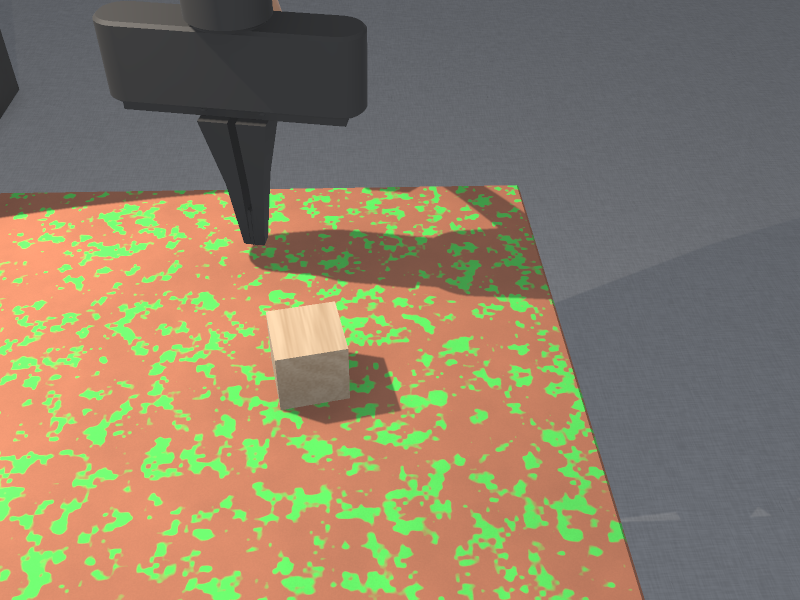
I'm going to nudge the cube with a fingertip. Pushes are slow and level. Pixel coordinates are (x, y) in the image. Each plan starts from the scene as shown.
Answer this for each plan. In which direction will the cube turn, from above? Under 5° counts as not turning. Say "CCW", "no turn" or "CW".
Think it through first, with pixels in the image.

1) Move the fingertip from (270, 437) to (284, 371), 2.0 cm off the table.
Center of mass: (308, 355)
Looking along the push, its line passes 1.1 cm left of the center of mass.
Pushing on the left turns it clockwise.
Answer: CW

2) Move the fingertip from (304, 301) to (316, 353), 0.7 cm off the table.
Center of mass: (308, 355)
Looking along the push, its line passes 0.7 cm left of the center of mass.
Pushing on the left turns it clockwise.
Answer: CW

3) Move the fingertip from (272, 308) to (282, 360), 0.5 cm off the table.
Center of mass: (308, 355)
Looking along the push, its line passes 1.4 cm right of the center of mass.
Pushing on the right turns it counterclockwise.
Answer: CCW

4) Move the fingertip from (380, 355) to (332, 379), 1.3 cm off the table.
Center of mass: (308, 355)
Looking along the push, its line passes 1.9 cm left of the center of mass.
Pushing on the left turns it clockwise.
Answer: CW

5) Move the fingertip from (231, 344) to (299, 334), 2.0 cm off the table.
Center of mass: (308, 355)
Looking along the push, its line passes 1.8 cm left of the center of mass.
Pushing on the left turns it clockwise.
Answer: CW

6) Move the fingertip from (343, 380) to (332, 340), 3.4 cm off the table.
Center of mass: (308, 355)
Looking along the push, its line passes 1.4 cm right of the center of mass.
Pushing on the right turns it counterclockwise.
Answer: CCW
